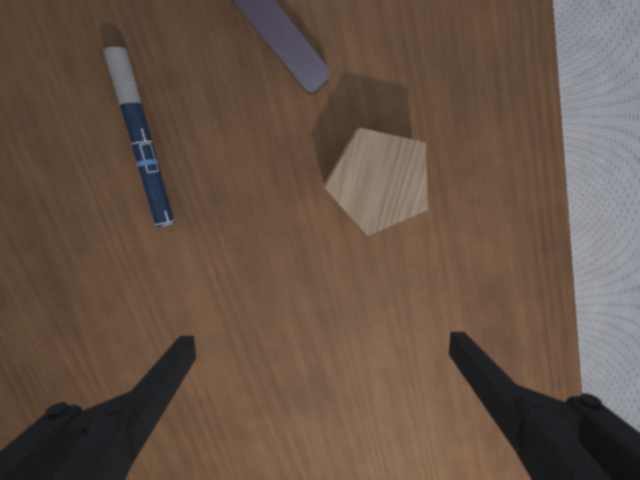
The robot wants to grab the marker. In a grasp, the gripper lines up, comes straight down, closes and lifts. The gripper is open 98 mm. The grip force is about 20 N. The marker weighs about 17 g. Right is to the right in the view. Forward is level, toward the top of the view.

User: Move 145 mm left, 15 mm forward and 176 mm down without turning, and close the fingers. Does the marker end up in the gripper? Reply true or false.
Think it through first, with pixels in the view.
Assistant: Open fingertips: [97, 223] and [209, 222]
Their height above the table: 7 mm
Way in: clear.
The fingers overlap it by 9 mm from their tips.
Width at the pads: 16 mm
Once gripped, the pads press on it head-on.
Weight: about 17 g
Center of mass: [141, 142], 68 mm horizontally from the middle of where it's gripped
The pads can hold that.
Answer: true

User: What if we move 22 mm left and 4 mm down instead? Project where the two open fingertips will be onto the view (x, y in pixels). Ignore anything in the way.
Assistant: [142, 342] and [389, 338]

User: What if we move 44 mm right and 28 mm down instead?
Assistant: [309, 314] and [518, 311]

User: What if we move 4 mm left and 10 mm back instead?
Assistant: [186, 370] and [435, 366]

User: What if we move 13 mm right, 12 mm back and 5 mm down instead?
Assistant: [234, 365] and [473, 361]

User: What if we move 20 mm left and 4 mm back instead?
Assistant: [145, 358] and [398, 354]

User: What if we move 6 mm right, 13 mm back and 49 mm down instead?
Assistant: [240, 319] and [422, 317]
